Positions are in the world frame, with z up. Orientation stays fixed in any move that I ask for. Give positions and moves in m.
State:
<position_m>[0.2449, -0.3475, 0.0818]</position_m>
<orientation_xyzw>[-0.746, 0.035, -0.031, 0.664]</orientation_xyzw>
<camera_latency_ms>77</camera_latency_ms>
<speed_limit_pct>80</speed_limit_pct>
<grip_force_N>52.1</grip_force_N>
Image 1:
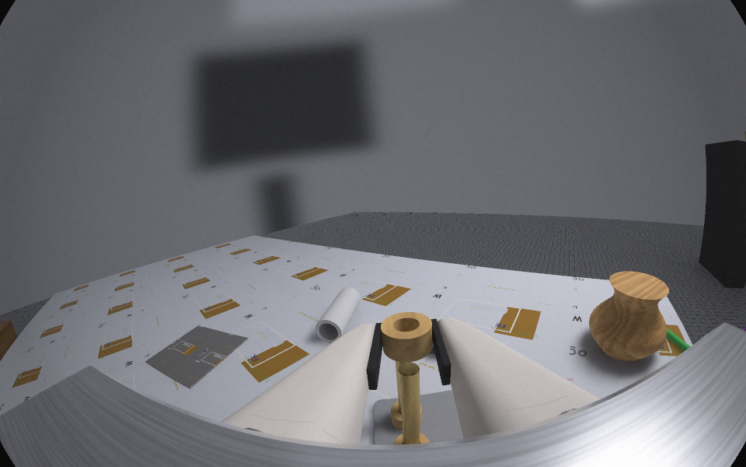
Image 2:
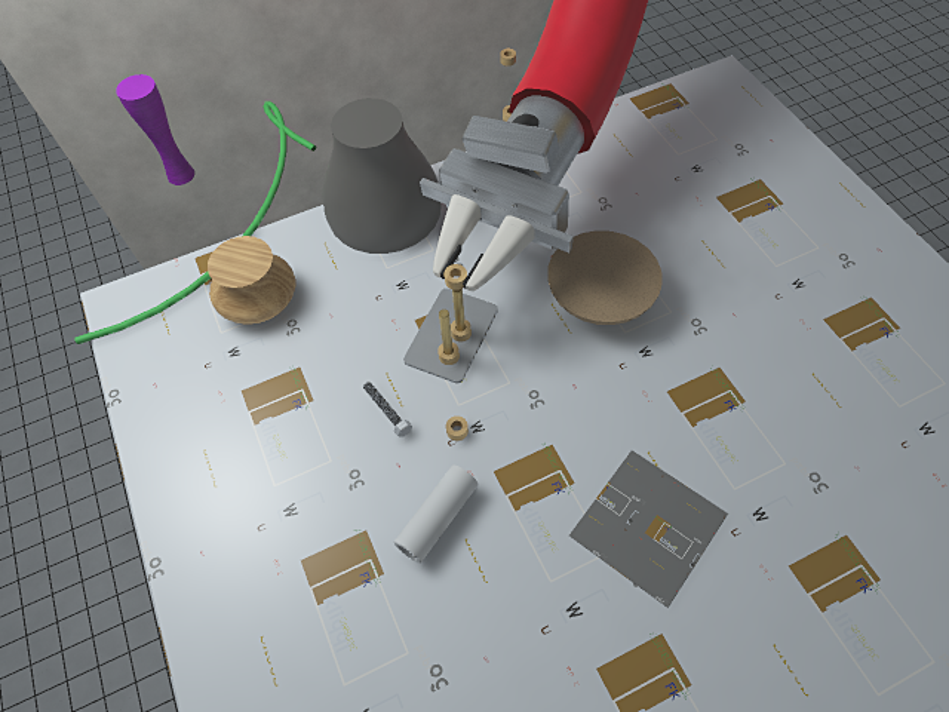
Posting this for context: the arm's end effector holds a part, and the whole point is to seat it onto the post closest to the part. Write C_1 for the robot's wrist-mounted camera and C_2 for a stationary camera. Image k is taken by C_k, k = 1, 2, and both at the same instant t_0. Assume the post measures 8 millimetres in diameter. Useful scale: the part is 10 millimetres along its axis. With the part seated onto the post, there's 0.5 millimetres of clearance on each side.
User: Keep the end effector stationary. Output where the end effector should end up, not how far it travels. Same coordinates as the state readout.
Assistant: [0.2449, -0.3475, 0.0818]
